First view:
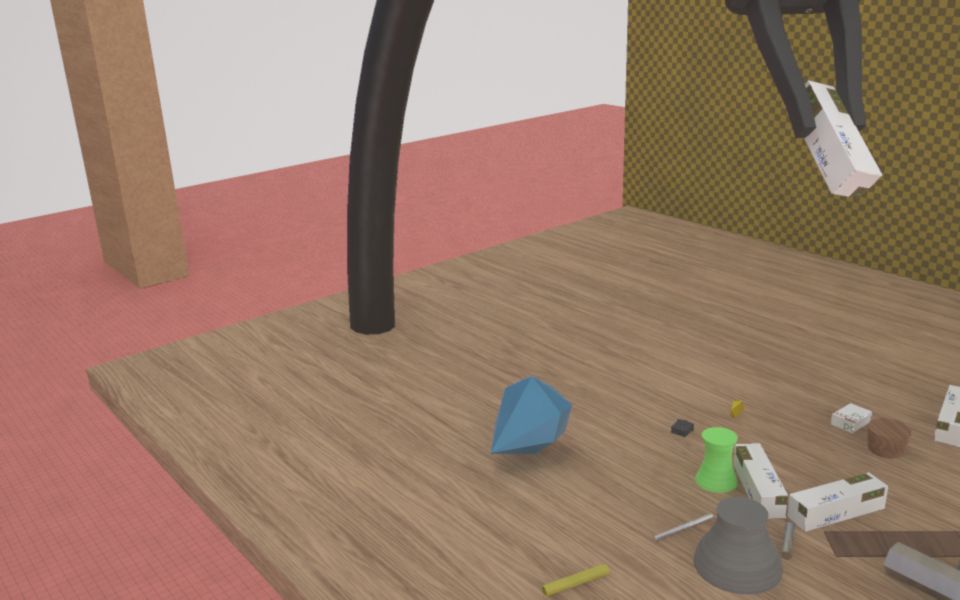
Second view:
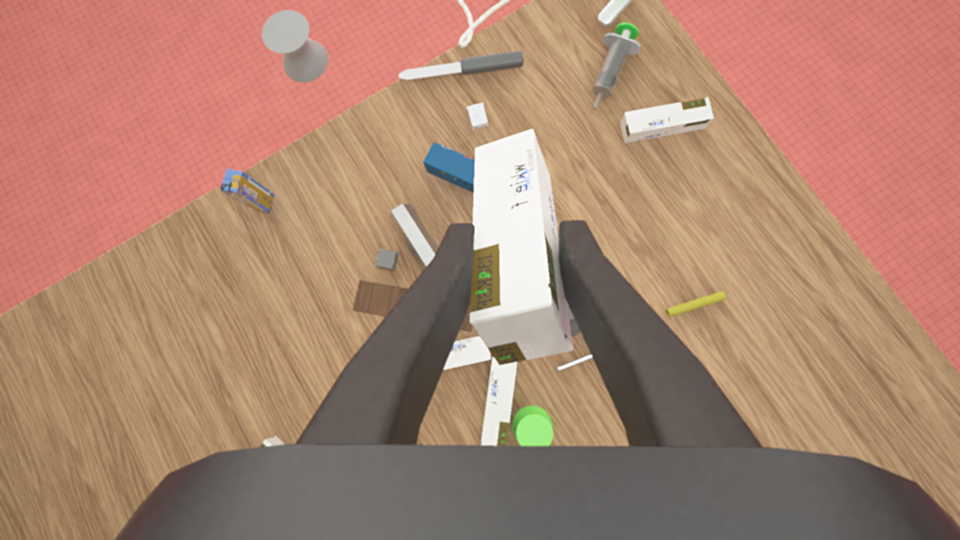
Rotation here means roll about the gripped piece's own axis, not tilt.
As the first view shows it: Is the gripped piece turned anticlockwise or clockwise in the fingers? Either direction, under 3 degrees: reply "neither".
clockwise
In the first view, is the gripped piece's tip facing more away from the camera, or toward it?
toward
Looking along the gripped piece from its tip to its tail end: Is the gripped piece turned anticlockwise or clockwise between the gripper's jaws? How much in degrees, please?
clockwise, 18 degrees
